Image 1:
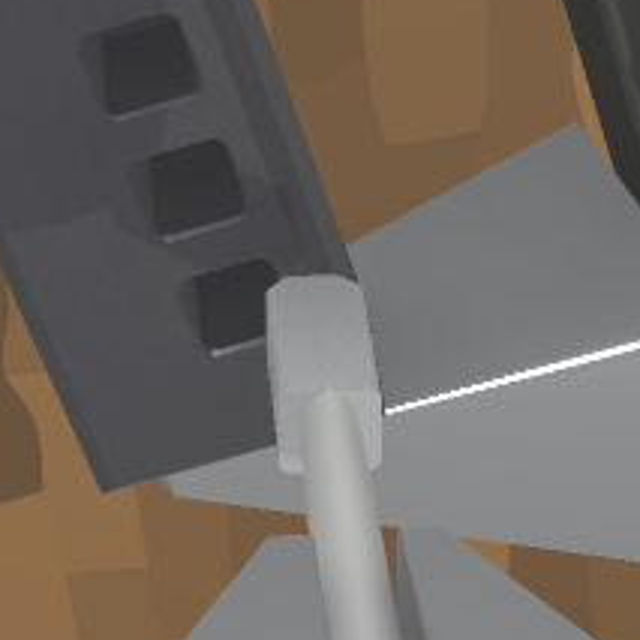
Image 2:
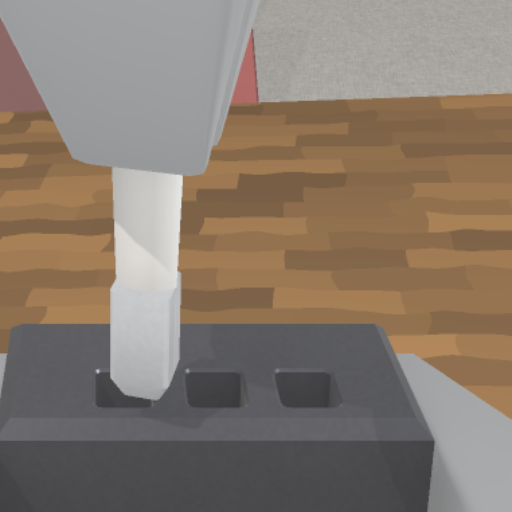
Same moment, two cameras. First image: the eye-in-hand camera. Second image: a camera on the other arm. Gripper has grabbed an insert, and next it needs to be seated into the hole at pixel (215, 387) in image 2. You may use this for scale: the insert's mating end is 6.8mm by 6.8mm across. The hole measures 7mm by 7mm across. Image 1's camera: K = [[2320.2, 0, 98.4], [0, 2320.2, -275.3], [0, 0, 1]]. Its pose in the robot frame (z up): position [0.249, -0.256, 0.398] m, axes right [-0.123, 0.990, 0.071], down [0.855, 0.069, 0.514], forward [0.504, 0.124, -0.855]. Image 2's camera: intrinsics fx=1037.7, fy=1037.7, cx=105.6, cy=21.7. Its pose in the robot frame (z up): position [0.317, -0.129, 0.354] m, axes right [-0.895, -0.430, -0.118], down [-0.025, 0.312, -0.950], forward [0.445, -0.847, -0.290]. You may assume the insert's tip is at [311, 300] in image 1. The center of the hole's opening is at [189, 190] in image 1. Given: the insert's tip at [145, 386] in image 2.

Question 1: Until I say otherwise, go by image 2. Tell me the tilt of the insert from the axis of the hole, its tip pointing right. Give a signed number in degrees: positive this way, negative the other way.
0

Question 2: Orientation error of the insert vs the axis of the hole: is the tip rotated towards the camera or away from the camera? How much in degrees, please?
1° towards

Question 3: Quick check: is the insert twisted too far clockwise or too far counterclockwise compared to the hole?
clockwise

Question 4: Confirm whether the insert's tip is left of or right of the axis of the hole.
Left

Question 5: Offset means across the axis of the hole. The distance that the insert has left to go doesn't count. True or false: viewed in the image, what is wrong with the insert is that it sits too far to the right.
False

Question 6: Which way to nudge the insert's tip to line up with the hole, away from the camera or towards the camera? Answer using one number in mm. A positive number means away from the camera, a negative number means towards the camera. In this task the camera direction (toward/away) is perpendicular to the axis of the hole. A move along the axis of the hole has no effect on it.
6.7

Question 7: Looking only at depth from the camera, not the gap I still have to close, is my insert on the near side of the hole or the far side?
It's on the near side.
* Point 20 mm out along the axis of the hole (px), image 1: [208, 379]
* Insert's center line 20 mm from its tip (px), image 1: [340, 505]
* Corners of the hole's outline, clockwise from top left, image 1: [127, 166], [221, 137], [251, 214], [158, 241]
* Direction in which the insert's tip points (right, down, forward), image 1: [-0.01, -0.42, 0.91]
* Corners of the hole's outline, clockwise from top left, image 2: [184, 369], [240, 369], [248, 405], [188, 405]
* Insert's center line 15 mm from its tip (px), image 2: [146, 268]
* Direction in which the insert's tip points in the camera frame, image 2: [0.00, 0.96, 0.27]
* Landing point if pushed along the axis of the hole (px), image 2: [144, 419]
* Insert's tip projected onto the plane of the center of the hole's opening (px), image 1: [304, 261]
